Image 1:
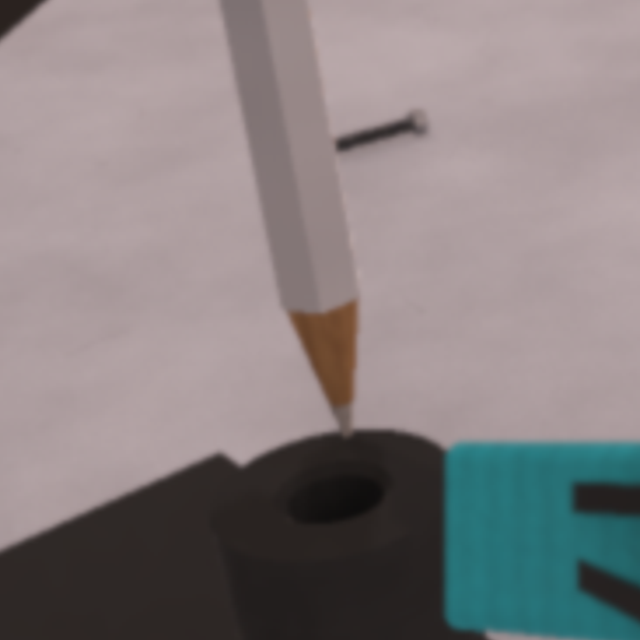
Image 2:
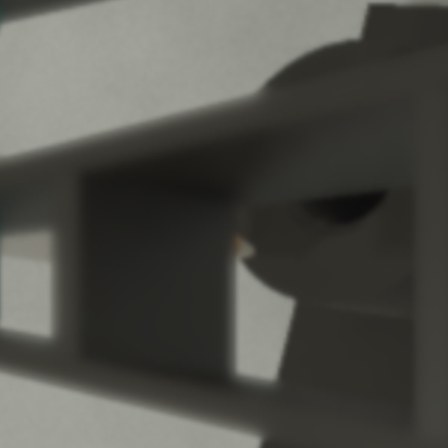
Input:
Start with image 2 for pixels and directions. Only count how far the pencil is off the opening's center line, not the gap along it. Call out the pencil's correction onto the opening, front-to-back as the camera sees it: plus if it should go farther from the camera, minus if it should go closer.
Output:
-6.5 mm
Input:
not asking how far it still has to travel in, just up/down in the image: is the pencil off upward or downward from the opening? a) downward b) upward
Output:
a
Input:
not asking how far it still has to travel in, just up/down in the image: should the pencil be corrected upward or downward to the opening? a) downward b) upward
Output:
b
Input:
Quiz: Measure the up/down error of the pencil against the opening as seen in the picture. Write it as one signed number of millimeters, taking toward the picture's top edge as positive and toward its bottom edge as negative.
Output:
-9.1 mm
